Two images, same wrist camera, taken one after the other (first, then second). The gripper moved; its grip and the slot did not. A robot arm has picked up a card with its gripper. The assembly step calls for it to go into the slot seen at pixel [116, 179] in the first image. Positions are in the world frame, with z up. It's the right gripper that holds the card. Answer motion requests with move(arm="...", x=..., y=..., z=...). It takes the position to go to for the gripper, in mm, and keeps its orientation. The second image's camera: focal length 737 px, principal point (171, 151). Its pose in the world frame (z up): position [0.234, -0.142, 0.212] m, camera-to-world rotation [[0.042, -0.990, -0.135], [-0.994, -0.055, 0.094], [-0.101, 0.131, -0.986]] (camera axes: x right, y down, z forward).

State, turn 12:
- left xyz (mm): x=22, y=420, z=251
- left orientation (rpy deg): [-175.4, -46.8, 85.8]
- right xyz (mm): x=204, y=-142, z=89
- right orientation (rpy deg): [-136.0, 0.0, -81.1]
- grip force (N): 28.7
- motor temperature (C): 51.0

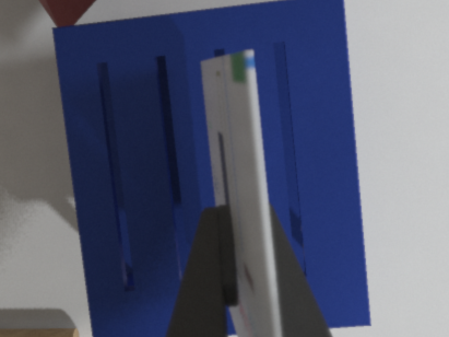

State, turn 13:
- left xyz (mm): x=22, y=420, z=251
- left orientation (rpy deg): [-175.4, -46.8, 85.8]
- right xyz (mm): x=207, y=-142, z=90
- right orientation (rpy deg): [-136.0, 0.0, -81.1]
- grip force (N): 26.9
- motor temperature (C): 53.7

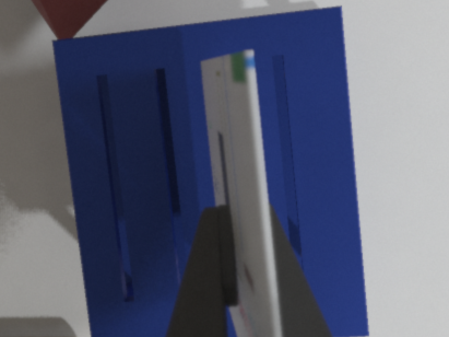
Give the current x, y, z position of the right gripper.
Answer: x=207, y=-142, z=90
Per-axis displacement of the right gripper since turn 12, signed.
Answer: x=3, y=0, z=1
